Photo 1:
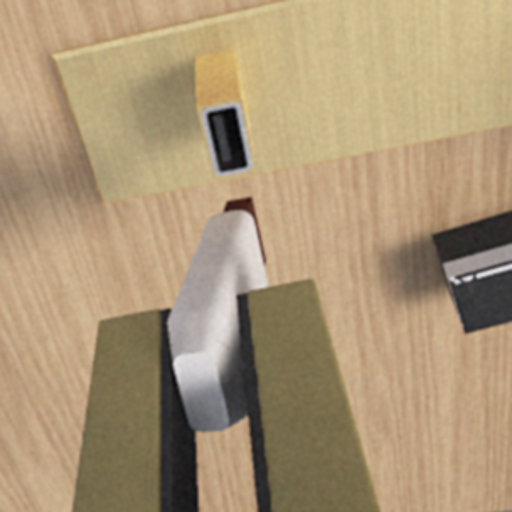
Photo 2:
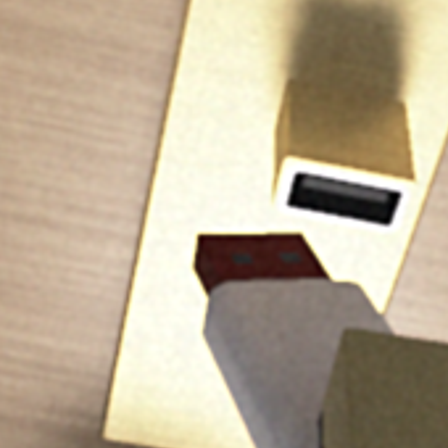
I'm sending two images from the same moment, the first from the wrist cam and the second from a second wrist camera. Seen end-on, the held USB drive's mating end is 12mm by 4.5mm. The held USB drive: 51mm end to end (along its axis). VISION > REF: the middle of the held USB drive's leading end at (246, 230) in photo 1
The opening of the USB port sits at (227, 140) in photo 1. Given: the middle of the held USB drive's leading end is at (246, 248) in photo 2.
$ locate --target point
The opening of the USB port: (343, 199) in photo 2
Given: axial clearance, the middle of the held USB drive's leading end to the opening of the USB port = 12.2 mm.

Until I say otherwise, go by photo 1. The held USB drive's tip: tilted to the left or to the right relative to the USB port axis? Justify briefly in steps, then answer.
Tip at (246, 230)
50 mm back along its center line: (202, 391)
If it were straight, that would be at (276, 478)
The difference has a component of 62.1 px to the left
At about 8.26 px/mm, that's 62.1 / 8.26 = 7.5 mm
Its tail end leans asin(7.5 / 50) = 9° that way, so its tip points to the right
Answer: Right

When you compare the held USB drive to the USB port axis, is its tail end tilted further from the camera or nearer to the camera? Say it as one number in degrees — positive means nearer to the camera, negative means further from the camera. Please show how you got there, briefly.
Tip at (246, 230)
50 mm back along its center line: (202, 391)
If it were straight, that would be at (276, 478)
The difference has a component of 75.0 px nearer to the camera
At about 5.19 px/mm, that's 75.0 / 5.19 = 14.5 mm
Its tail end leans asin(14.5 / 50) = 17° that way, so its tip points further from the camera
Answer: 17

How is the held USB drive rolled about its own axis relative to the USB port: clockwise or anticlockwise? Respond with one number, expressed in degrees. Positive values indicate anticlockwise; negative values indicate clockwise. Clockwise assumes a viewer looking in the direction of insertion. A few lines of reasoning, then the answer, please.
Across its tip, its midline runs from (233, 232) to (259, 228)
Matched to the USB port, that would run from (233, 232) to (259, 229)
So it's rolled about 2° anticlockwise
Answer: 2

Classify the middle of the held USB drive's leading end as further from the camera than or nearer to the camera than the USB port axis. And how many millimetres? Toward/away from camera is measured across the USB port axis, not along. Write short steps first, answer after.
Photo 1: tip at (246, 230), USB port at (227, 140)
Photo 2: tip at (246, 248), USB port at (343, 199)
Let g be the gap along the axis, d the offset away from photo 1's camera, and s the offset to the right in photo 1
s ≈ 1.4 mm
In photo 1 it looks 15.6 mm out along the axis: 0.54 g + 0.84 d - 0.01 s = 15.6
In photo 2 it looks 4.6 mm out along the axis: 0.56 g - 0.3 d + 0.77 s = 4.6
Solving: g = 12.1 mm, d = 10.8 mm
Answer: Further, 10.8 mm

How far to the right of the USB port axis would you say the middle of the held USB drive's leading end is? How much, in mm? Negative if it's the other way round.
1.4

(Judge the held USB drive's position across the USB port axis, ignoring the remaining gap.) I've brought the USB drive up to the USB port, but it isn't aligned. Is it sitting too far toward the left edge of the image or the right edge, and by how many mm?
The right edge, 1.4 mm
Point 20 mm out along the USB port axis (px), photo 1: (235, 209)
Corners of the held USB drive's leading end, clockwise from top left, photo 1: (226, 200), (252, 195), (266, 260), (240, 264)
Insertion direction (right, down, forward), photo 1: [0.04, -0.64, 0.77]
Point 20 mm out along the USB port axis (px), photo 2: (348, 308)
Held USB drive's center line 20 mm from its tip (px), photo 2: (308, 357)
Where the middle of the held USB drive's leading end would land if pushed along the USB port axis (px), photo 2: (249, 185)
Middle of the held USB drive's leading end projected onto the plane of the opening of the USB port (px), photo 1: (241, 189)

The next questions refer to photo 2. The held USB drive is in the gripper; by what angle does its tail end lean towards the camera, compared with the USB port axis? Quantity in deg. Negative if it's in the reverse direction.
3
